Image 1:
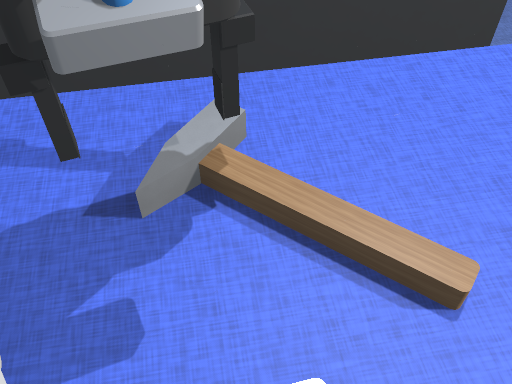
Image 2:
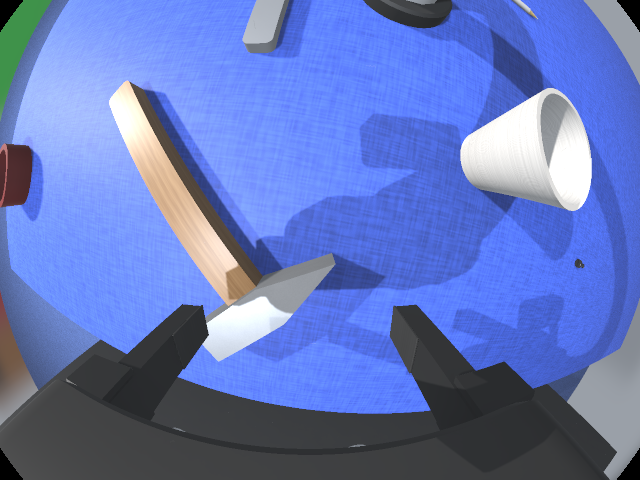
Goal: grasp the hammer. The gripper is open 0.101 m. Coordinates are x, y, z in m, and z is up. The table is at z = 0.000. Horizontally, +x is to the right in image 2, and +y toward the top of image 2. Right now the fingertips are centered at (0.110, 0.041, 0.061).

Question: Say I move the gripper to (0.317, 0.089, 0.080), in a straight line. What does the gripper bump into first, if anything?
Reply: Nothing

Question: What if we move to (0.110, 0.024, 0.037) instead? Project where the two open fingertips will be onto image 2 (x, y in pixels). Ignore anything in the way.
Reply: (224, 325) and (377, 326)

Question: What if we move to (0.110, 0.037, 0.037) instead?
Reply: (221, 308) and (379, 308)

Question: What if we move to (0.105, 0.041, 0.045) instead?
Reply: (208, 308) and (376, 309)

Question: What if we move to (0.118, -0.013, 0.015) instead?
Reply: (250, 352) and (376, 351)

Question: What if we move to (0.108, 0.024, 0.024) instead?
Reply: (227, 316) and (370, 316)

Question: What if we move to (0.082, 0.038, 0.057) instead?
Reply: (169, 317) and (338, 326)

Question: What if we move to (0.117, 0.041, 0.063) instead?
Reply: (214, 323) and (404, 322)
